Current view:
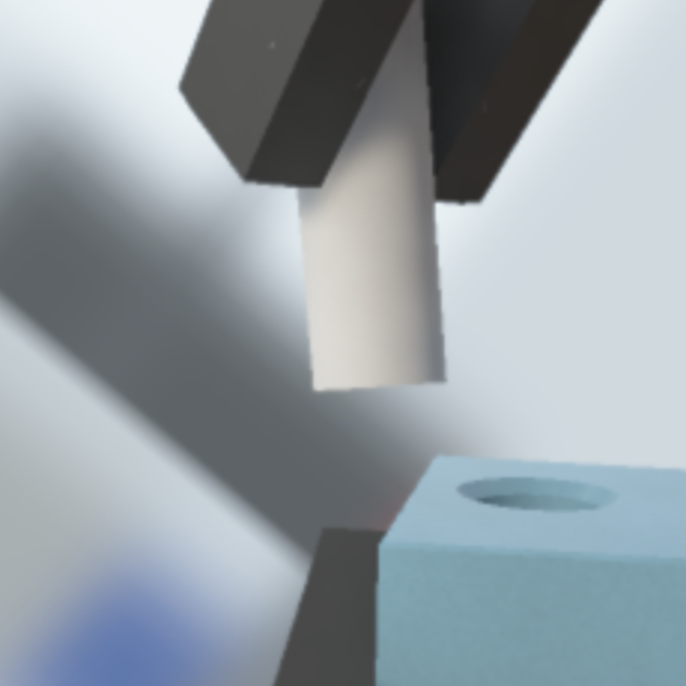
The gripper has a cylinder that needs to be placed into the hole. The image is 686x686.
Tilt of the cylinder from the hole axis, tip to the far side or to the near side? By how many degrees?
Near side, 6 deg

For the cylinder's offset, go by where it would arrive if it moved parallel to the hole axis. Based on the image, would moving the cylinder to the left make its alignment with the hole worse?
Yes

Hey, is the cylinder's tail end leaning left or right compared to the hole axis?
Left

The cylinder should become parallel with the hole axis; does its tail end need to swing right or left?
Right

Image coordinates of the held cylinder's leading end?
x=380, y=386

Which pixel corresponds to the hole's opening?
x=538, y=493

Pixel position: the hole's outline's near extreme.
x=543, y=507

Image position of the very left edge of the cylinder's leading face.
x=314, y=390

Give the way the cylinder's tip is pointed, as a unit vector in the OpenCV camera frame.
[0.06, 0.98, 0.18]

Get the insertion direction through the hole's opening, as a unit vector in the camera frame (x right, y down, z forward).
[-0.05, 0.96, 0.27]

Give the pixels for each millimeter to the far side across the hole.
1.9

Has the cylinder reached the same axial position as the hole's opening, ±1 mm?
No

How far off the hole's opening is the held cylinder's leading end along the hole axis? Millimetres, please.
10.4 mm

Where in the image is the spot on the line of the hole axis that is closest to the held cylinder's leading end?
x=544, y=395

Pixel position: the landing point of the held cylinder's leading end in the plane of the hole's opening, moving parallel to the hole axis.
x=379, y=482
